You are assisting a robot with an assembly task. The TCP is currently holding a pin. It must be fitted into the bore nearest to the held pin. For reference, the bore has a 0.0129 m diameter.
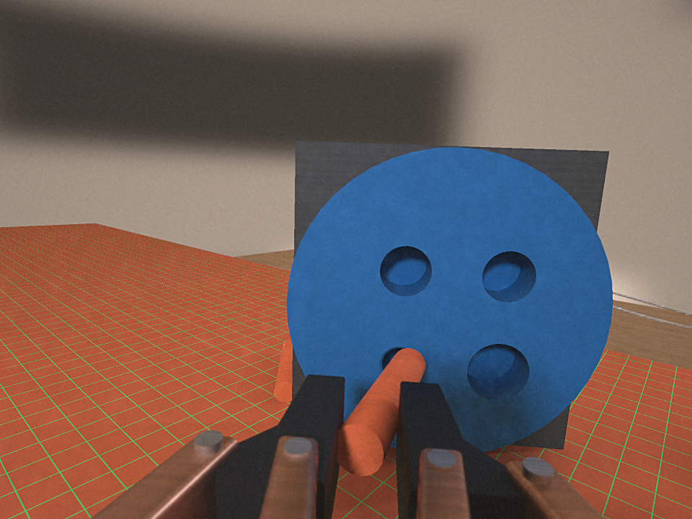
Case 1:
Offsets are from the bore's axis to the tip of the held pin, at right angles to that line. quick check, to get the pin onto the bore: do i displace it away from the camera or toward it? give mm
away from the camera, 4.9 mm
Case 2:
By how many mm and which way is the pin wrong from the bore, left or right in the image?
3.4 mm right
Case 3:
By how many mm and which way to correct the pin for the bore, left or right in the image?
3.4 mm left
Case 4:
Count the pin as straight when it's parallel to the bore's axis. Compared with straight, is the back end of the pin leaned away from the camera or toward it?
Toward the camera
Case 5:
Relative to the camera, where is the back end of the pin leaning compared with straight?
Toward the camera
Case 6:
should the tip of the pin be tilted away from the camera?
no
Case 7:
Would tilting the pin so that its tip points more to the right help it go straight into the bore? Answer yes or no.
no
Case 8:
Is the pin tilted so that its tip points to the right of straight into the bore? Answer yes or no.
yes
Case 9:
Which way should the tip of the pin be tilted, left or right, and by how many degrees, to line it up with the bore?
Left, 13 degrees
